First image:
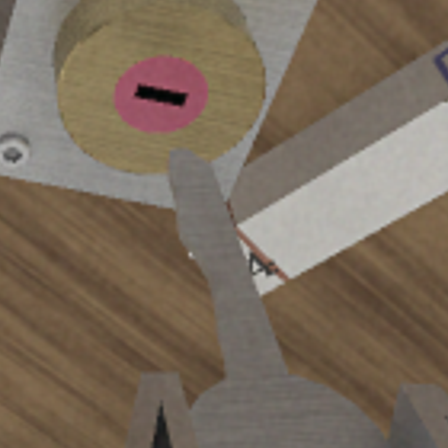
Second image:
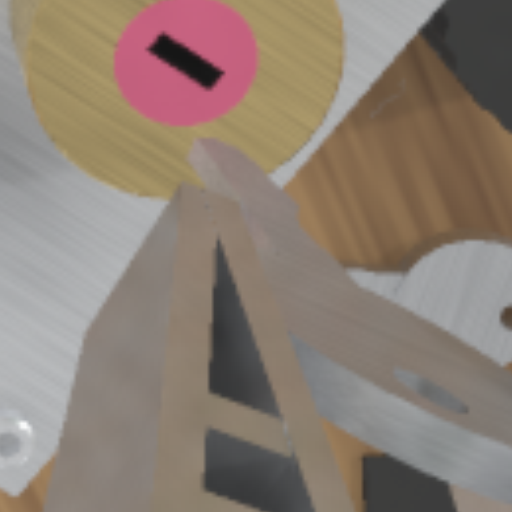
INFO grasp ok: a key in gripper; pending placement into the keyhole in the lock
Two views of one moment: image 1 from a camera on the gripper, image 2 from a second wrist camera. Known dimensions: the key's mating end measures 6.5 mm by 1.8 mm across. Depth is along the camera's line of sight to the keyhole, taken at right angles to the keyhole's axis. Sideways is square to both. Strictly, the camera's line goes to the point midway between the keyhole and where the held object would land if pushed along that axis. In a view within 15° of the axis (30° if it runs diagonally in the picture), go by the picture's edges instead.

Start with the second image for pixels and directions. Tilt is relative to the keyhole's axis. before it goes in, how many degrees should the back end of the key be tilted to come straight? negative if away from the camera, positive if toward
-13°

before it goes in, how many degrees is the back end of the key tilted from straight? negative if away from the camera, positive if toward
+13°

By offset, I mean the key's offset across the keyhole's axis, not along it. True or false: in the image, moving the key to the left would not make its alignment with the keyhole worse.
False

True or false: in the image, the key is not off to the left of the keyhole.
False

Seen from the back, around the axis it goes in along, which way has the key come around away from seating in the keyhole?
Counterclockwise

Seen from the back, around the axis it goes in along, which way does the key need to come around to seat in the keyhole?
Clockwise

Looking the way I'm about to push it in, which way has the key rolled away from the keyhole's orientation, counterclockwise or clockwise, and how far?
Counterclockwise, 12°.
